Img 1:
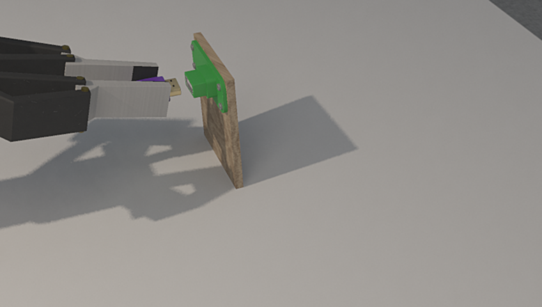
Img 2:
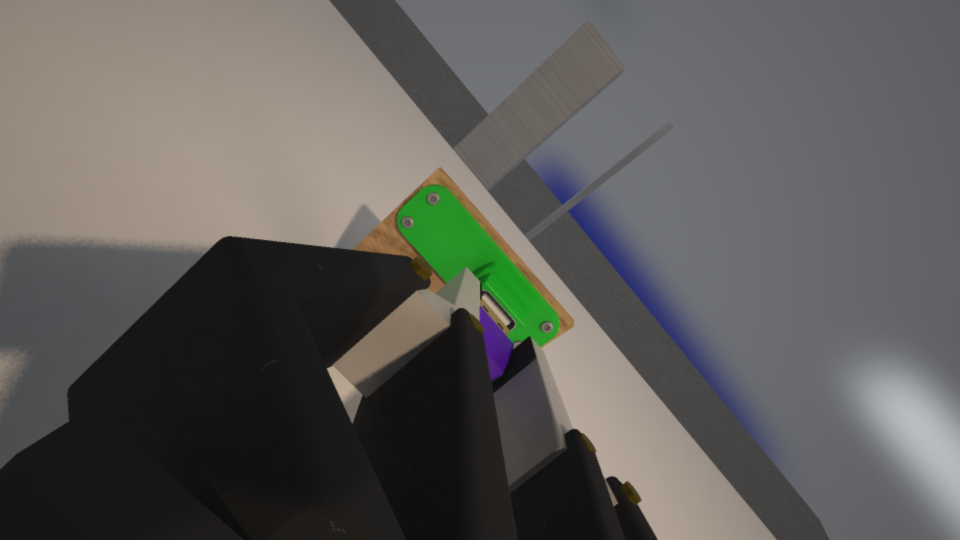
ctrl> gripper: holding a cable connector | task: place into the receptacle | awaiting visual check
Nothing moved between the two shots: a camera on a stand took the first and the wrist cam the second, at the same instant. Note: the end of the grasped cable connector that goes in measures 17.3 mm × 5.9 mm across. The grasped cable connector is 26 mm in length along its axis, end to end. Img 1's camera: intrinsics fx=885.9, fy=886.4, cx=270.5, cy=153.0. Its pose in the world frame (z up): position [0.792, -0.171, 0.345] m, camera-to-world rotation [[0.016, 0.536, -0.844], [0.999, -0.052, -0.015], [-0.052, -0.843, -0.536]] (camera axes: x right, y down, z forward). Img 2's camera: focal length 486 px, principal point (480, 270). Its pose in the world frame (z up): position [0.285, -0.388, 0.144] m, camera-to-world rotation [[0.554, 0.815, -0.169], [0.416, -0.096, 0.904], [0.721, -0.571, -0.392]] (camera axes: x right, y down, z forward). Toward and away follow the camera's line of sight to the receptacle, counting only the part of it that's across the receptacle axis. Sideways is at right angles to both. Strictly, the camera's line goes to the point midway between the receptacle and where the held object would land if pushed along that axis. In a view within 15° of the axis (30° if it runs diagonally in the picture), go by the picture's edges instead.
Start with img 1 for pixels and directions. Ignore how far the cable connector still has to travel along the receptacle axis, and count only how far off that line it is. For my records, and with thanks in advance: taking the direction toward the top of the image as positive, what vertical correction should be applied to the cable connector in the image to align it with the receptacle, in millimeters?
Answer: -0.6 mm

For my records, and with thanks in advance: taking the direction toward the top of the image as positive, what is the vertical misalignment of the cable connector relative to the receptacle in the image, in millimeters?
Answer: +0.6 mm

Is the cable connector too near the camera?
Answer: No

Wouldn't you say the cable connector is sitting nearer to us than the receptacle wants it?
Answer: No

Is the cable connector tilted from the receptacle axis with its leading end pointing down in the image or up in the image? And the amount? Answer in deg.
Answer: Down, 1°

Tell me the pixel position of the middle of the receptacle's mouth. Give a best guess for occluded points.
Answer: (188, 84)

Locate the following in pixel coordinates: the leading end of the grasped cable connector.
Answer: (178, 86)

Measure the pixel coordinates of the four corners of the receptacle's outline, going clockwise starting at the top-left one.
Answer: (185, 75), (192, 86), (192, 94), (186, 83)

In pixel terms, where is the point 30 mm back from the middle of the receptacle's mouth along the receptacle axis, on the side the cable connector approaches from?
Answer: (144, 94)

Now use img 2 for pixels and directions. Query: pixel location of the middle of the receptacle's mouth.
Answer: (494, 311)

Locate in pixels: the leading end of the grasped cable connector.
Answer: (489, 317)

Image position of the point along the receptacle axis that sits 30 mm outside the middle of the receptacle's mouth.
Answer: (476, 354)

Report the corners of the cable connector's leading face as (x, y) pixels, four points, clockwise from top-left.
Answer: (466, 303), (478, 293), (511, 332), (499, 340)

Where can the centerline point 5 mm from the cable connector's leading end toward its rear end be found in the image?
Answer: (485, 323)

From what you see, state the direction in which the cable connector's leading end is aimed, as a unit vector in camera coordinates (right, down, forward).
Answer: [0.24, -0.32, 0.92]

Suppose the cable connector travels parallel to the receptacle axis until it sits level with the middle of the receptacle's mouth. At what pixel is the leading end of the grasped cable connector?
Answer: (493, 309)

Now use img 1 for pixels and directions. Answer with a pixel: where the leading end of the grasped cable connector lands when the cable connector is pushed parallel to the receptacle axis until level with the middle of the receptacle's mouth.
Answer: (188, 84)

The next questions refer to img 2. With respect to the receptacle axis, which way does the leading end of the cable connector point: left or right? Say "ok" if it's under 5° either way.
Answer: ok

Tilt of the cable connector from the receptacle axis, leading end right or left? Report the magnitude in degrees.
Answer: Right, 2°
